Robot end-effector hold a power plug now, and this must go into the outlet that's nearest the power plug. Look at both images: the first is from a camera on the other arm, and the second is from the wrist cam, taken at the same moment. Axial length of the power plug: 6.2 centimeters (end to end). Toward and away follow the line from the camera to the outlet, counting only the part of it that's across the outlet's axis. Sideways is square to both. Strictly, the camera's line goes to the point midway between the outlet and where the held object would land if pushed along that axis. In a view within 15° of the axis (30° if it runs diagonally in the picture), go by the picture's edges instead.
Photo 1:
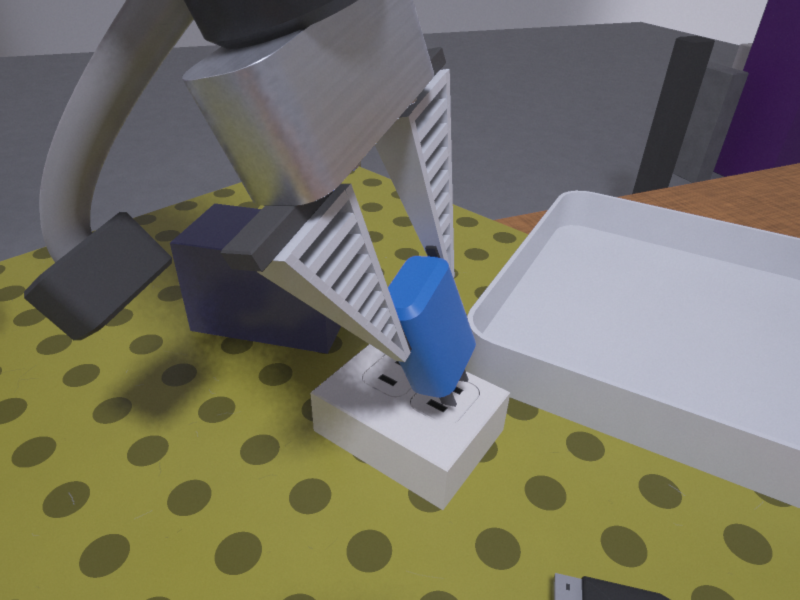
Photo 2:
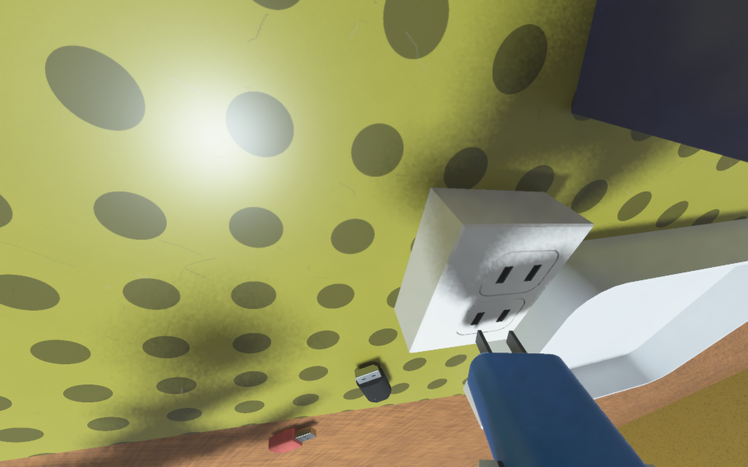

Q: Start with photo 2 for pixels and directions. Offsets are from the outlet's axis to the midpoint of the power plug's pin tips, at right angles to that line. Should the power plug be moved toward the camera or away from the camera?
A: toward the camera

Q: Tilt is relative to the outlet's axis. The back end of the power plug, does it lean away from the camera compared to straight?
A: No

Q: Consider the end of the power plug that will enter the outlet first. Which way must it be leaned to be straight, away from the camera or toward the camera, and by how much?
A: Toward the camera, 21°

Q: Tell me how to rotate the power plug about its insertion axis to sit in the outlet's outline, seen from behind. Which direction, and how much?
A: Clockwise, 7 degrees

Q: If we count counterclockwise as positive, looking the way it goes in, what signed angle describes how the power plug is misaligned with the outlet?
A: 7°

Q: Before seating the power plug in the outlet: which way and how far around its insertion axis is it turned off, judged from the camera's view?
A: counterclockwise 7°

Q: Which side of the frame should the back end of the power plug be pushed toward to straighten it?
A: Right

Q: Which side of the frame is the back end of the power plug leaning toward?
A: Left

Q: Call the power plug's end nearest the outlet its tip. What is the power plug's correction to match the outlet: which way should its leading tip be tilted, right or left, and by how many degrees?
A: Left, 3 degrees

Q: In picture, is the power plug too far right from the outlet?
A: No

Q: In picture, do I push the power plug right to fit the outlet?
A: Yes

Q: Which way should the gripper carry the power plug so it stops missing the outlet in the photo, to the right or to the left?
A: It should carry it to the right.
